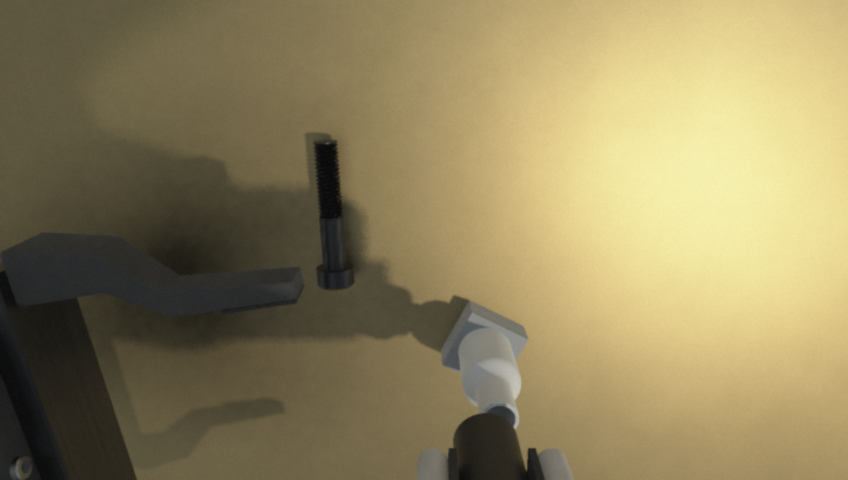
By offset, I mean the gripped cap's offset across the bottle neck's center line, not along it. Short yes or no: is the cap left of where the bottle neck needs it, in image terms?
Yes
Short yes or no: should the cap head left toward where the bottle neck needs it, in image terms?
No
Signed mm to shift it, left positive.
-4.8 mm
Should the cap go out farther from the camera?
No
